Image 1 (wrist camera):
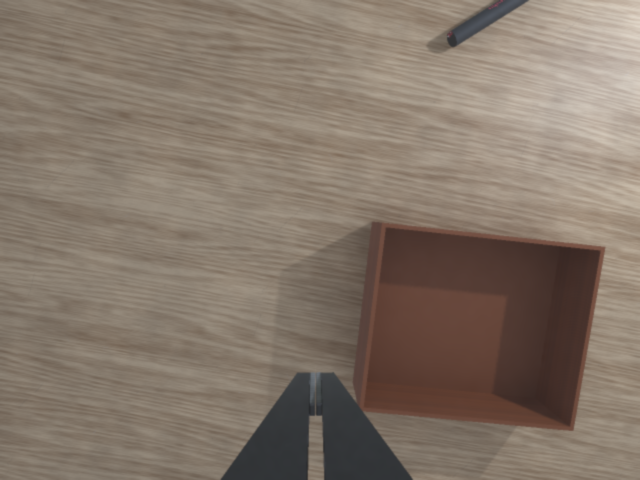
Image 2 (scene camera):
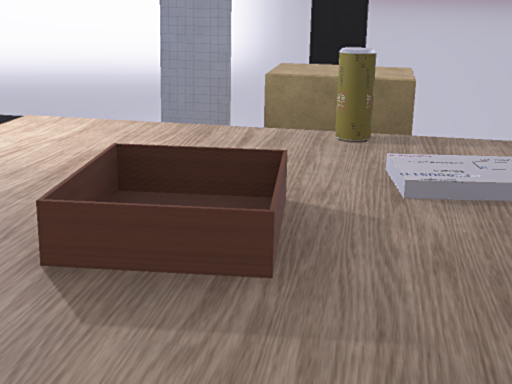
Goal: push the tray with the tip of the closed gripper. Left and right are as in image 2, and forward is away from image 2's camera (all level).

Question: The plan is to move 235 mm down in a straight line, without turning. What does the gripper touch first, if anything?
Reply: The table
